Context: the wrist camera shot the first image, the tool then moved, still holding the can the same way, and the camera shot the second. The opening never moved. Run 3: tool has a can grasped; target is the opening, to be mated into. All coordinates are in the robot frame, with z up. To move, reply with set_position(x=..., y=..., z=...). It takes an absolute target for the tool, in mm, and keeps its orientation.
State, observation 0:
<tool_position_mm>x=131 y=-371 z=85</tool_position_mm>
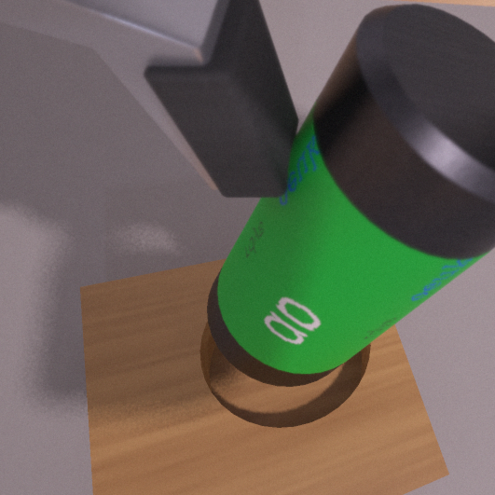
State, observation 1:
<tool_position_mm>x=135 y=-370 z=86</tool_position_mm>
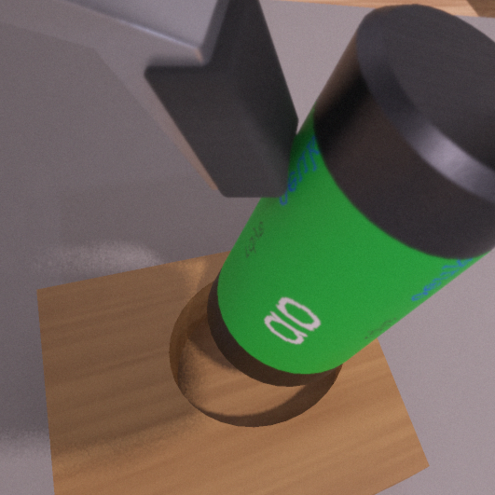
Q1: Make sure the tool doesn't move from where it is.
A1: set_position(x=135, y=-370, z=86)
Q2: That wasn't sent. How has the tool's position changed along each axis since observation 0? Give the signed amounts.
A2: x=4 y=1 z=1
